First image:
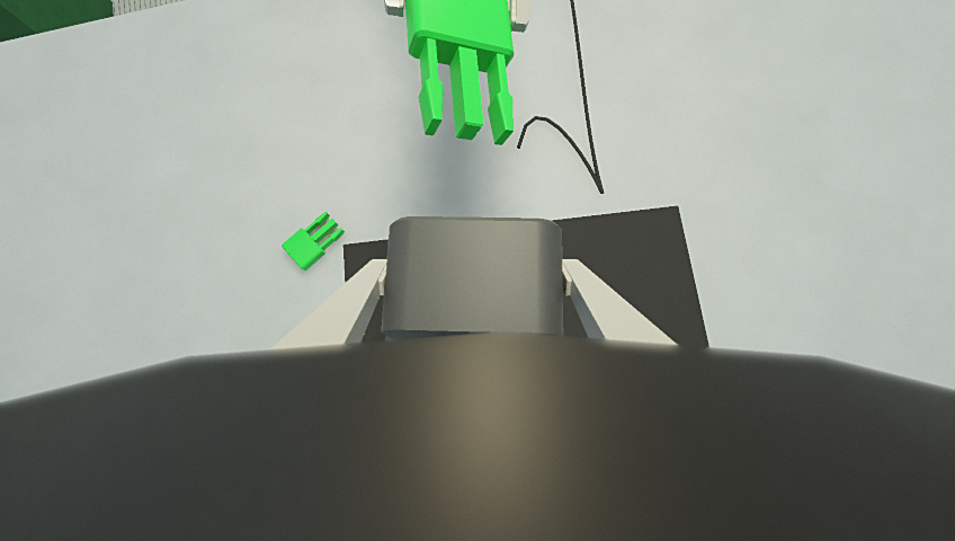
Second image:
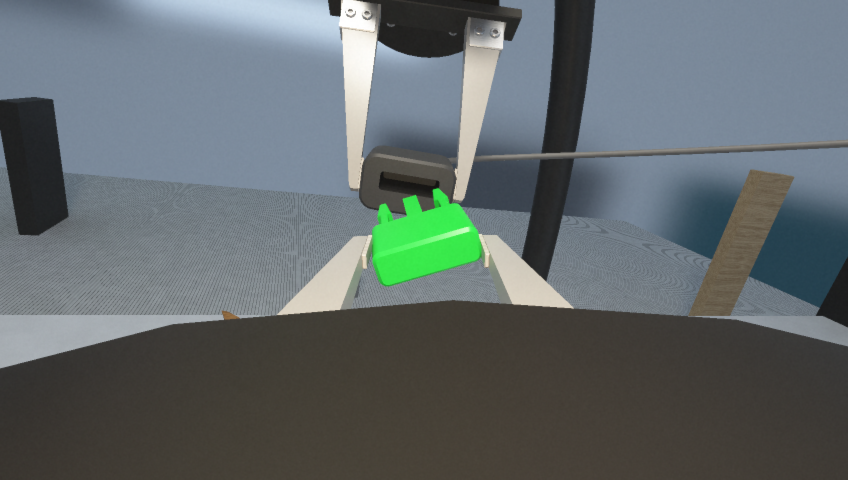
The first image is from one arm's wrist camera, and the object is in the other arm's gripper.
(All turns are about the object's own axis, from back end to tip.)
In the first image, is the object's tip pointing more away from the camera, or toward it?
Toward
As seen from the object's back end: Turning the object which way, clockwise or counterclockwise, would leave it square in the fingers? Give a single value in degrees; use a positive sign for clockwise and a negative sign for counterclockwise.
14
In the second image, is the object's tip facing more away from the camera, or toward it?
Away
